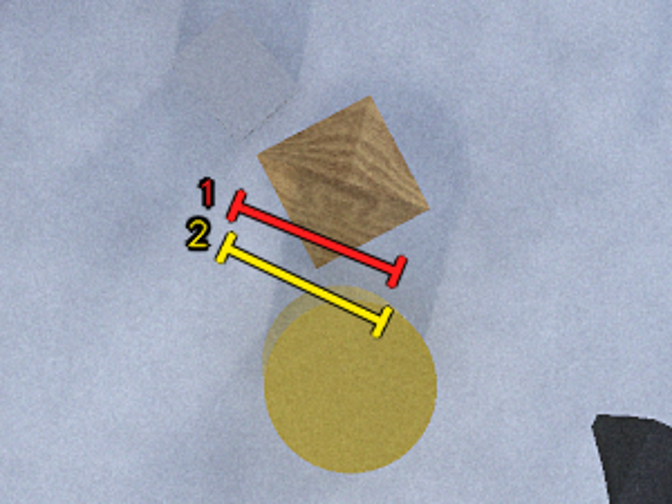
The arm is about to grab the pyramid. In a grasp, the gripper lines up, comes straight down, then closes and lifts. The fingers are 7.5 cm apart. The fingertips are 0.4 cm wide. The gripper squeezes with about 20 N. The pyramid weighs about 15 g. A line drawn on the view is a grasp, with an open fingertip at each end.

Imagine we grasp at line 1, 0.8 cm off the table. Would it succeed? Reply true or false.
false
